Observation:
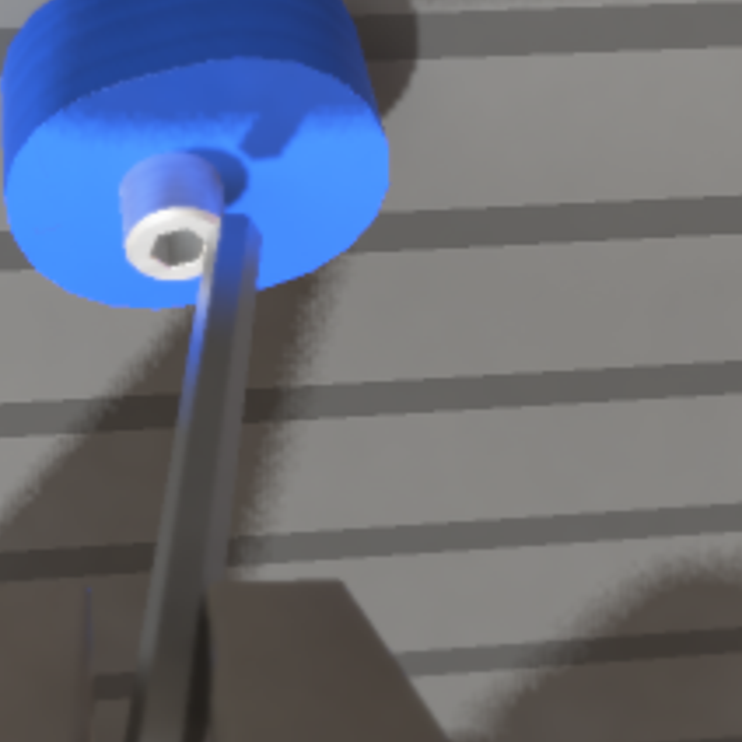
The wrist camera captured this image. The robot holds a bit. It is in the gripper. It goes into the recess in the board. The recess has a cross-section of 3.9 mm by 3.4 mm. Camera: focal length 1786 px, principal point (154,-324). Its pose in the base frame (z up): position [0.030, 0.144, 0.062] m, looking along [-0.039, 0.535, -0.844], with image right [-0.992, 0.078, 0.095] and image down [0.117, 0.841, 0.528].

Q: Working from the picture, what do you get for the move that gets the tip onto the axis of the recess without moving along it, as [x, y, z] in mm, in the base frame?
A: [3.8, 2.8, 0.0]
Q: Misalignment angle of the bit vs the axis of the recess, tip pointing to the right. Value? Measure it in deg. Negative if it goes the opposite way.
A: 10
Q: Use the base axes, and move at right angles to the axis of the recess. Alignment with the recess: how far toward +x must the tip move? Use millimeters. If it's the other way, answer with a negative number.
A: 4
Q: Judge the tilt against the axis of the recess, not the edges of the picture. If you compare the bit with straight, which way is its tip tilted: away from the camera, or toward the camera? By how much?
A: Away from the camera, 18 degrees
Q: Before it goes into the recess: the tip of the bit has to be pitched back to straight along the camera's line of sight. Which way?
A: Toward the lens
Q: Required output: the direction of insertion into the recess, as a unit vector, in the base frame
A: [0.00, 0.00, -1.00]
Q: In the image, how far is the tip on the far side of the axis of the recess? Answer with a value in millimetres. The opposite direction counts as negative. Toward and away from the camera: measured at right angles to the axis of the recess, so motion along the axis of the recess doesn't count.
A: -3
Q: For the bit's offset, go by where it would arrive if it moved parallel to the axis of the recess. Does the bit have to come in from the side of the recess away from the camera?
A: No
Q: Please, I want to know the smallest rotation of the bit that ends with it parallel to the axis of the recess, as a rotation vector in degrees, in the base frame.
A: [-17, -11, 0]
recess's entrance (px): (178,249)
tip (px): (235,232)
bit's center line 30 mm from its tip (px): (187,580)
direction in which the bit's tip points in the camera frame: [0.12, -0.27, 0.96]
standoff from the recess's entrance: 2 mm
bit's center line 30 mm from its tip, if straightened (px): (314,700)
